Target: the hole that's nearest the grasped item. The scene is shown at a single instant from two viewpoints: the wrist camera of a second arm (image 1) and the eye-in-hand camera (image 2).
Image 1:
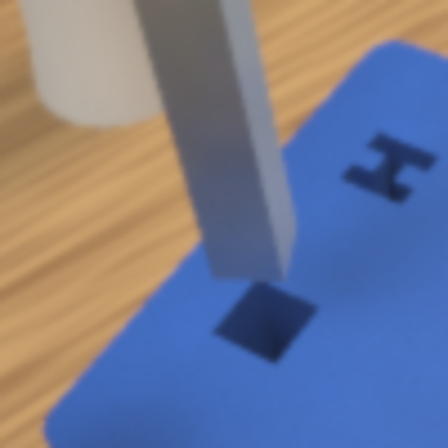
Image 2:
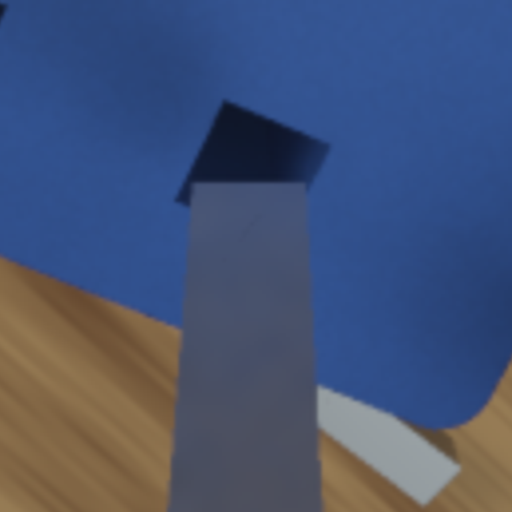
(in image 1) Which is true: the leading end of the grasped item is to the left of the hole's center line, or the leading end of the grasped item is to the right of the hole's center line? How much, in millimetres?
Right, 1 mm

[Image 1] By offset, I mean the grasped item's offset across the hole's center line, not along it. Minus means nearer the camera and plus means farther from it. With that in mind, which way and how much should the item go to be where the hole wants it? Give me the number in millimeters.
-1 mm

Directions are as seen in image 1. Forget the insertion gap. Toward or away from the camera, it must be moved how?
Toward the camera

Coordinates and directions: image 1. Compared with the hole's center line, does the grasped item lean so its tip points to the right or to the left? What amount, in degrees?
0°

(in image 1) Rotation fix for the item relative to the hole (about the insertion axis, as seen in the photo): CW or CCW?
CW

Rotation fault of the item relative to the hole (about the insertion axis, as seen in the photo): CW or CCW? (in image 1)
CCW
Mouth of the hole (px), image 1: (266, 320)
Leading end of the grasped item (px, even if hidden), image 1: (256, 255)
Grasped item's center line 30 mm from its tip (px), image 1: (208, 62)
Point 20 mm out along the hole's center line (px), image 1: (241, 217)
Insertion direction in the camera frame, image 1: [0.06, 0.64, 0.76]
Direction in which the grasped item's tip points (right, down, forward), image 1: [0.08, 0.68, 0.73]
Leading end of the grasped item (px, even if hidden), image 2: (249, 232)
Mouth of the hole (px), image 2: (253, 173)
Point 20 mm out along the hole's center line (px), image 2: (265, 284)
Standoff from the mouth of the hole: 12 mm
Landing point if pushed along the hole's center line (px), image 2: (243, 169)
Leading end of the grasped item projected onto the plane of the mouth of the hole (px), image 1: (269, 315)
